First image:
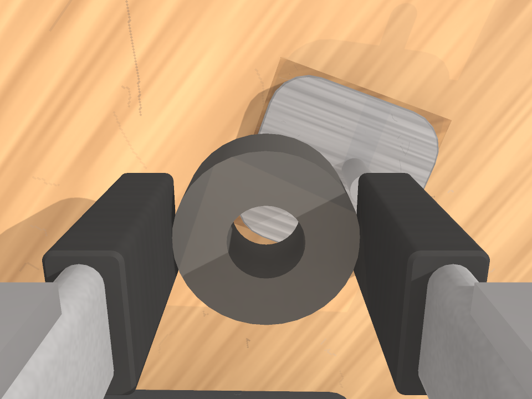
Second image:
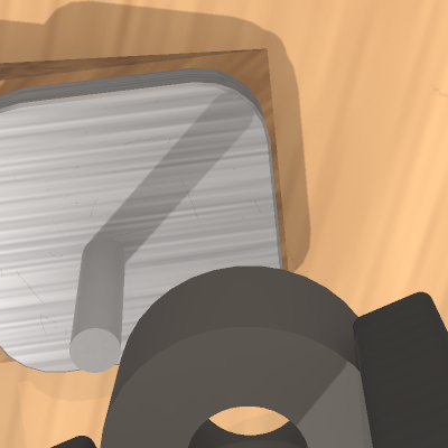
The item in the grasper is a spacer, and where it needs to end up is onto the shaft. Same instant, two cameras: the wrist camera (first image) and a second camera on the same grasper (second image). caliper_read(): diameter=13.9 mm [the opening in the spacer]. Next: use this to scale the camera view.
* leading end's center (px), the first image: (266, 213)
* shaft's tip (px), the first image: (365, 190)
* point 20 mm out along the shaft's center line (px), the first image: (376, 209)
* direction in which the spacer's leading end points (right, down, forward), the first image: [0.00, -0.32, 0.95]
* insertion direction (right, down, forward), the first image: [0.07, -0.22, 0.97]
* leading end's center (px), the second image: (250, 386)
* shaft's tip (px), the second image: (95, 350)
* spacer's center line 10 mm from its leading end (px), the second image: (248, 433)
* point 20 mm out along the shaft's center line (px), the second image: (87, 436)
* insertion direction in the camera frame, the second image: [-0.11, -0.29, 0.95]
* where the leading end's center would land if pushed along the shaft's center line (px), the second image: (234, 285)
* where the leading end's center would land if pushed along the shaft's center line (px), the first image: (272, 188)

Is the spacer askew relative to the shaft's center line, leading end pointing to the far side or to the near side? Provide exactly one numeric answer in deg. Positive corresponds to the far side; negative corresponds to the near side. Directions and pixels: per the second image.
3.4

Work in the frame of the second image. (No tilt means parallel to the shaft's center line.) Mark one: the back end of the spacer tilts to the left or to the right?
left

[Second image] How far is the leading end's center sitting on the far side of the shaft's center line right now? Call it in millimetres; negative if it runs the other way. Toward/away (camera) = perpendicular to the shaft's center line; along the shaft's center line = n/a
-10

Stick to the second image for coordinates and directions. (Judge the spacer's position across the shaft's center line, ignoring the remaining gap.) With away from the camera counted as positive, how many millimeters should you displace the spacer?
10 mm

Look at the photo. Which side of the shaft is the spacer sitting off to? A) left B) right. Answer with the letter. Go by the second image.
B

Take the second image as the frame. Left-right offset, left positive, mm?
-21 mm

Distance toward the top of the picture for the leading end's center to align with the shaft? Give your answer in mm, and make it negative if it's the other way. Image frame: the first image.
0
